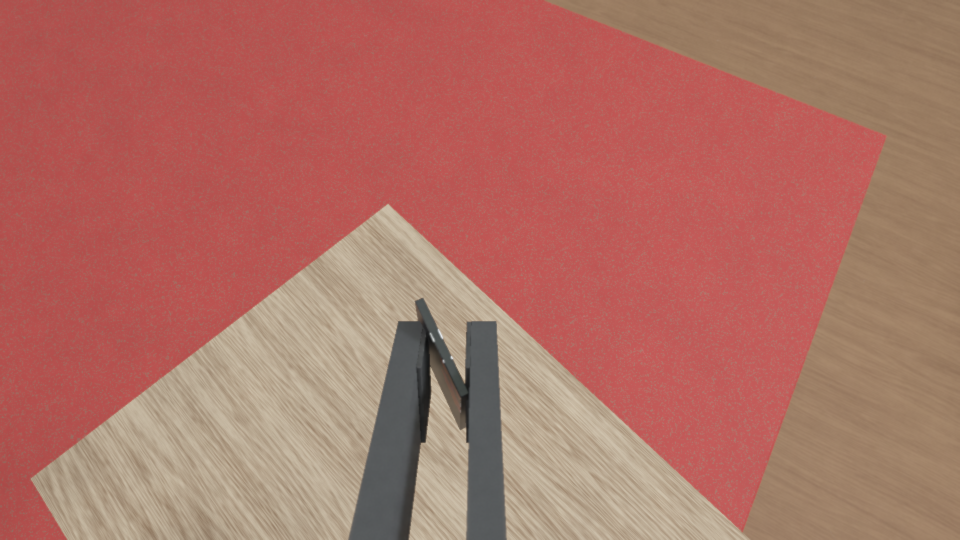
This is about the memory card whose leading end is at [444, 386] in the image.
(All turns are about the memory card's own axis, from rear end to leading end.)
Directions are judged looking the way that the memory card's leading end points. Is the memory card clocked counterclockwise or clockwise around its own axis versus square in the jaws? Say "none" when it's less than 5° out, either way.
counterclockwise
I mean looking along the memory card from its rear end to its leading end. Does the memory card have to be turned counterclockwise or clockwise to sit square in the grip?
clockwise
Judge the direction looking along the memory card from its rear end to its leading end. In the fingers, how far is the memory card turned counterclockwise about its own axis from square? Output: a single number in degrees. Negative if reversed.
26
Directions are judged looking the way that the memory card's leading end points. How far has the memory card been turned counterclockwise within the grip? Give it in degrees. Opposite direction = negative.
26
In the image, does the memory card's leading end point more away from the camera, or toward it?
away
